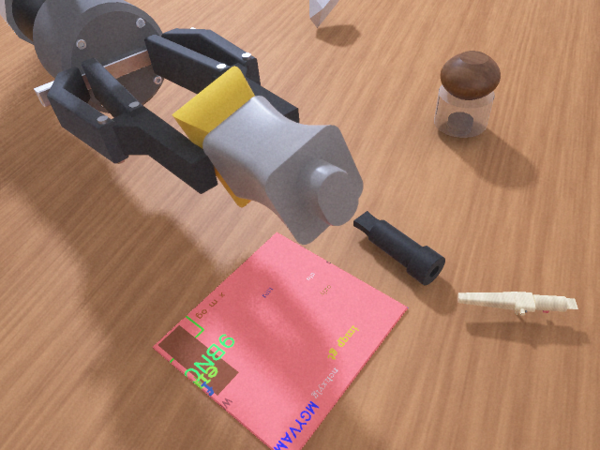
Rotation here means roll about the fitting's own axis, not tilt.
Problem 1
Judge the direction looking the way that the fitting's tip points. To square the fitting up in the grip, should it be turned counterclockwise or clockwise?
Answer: counterclockwise
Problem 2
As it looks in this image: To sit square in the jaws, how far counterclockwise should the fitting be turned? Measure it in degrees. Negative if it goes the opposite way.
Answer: -15.2
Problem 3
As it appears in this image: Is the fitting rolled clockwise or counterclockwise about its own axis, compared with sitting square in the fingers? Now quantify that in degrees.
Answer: 15.2 deg counterclockwise
